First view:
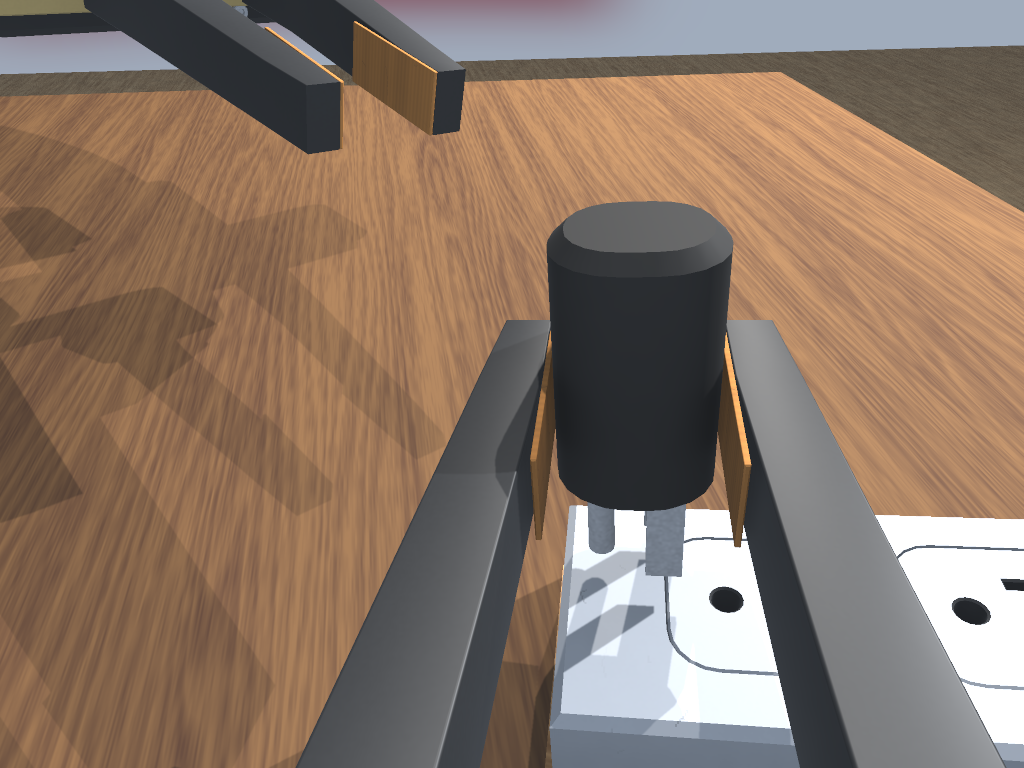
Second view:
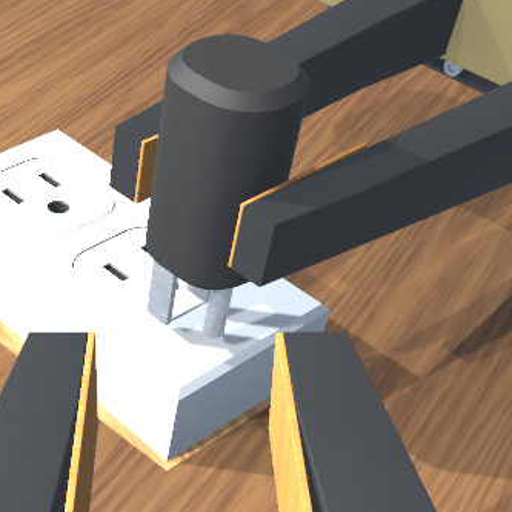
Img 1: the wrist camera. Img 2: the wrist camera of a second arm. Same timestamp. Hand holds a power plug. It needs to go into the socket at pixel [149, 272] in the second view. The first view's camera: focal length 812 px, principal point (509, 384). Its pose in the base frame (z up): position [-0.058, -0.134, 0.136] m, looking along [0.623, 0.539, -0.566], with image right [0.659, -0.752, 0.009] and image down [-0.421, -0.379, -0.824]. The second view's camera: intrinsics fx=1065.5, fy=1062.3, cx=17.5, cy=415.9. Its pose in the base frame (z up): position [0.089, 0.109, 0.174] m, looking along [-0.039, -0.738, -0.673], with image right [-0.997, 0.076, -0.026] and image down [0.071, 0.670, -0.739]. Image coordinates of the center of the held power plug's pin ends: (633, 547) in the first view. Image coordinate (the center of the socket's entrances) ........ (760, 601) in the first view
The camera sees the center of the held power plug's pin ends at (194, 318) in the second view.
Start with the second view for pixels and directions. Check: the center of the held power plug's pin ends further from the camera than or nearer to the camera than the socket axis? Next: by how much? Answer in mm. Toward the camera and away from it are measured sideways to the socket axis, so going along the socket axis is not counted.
Nearer, 20 mm
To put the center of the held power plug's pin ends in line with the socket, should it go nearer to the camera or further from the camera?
Further
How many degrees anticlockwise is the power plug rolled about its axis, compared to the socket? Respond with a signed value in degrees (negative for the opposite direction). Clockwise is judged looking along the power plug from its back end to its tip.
0
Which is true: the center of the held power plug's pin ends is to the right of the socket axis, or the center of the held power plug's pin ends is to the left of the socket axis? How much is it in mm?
Right, 12 mm
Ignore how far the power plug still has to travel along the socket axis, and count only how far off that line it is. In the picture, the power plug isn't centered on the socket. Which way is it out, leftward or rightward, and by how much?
Rightward, 12 mm
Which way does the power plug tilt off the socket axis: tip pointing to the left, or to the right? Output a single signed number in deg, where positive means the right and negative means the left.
0
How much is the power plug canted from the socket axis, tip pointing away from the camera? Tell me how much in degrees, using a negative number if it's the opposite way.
1
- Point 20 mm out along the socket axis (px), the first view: (773, 517)
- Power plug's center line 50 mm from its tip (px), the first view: (637, 306)
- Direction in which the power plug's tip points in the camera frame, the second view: [-0.01, 0.69, 0.73]
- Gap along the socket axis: 4 mm
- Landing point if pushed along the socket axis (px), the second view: (191, 332)
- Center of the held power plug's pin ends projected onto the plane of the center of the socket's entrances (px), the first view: (633, 563)
